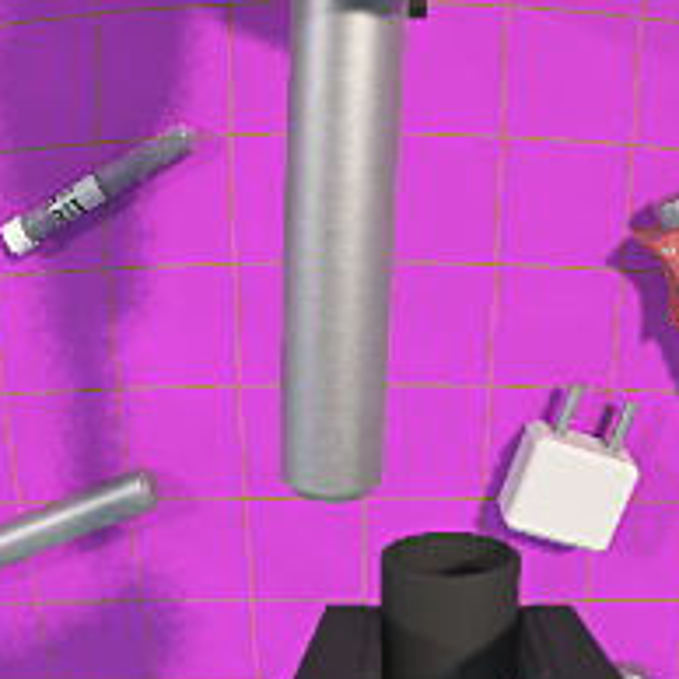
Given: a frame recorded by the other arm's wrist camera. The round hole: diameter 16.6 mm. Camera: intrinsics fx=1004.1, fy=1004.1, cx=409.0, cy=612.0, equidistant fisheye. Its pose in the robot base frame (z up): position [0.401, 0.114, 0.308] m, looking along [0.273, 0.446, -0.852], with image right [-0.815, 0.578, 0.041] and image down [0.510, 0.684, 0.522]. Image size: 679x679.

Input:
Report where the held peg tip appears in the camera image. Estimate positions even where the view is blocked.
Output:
(331, 489)
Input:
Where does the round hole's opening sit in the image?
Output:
(450, 553)
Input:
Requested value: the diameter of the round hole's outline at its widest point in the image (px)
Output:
123 px
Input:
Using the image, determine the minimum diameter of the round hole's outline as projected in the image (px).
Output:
42 px
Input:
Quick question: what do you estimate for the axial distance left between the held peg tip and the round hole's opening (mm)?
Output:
5.6 mm
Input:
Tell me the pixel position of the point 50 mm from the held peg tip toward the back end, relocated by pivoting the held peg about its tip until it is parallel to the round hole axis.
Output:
(325, 134)
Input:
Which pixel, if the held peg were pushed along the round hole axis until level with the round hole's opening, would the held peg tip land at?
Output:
(332, 526)
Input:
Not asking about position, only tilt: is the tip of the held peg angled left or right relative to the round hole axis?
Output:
Left
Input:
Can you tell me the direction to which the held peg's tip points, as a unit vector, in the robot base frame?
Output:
[0.62, 0.78, 0.06]
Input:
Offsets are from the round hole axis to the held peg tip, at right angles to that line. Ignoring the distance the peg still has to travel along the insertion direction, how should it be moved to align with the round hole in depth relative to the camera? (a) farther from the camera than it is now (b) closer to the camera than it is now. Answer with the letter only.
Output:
b
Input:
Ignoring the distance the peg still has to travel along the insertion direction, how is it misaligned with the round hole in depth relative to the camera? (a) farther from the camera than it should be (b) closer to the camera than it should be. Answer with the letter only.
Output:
a
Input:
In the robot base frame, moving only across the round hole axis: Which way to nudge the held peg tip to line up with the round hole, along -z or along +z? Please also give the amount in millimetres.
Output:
+z, 11.8 mm
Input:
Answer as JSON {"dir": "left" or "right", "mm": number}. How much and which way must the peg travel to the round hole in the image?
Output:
{"dir": "right", "mm": 16.5}
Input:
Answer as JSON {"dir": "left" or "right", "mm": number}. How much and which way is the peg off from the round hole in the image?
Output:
{"dir": "left", "mm": 16.5}
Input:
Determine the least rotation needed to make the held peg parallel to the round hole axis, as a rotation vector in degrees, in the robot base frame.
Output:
[4, -3, 3]
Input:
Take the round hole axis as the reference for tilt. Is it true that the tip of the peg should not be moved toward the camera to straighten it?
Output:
No
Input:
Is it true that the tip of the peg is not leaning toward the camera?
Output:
Yes
